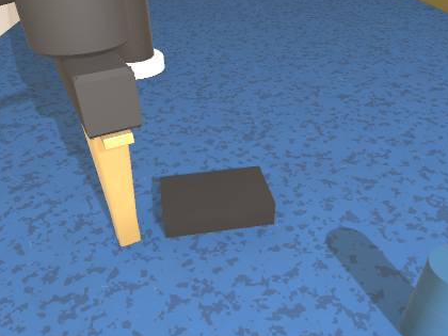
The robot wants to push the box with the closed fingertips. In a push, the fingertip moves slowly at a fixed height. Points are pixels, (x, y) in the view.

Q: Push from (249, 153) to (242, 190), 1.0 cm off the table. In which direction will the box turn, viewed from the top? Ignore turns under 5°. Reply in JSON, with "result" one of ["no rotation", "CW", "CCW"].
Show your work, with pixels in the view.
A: In the view, it goes mostly down.
The center of mass is at (215, 199).
The push's line passes right of the center of mass.
Pushing down, right of the center of mass, turns it clockwise.
Answer: {"result": "CW"}
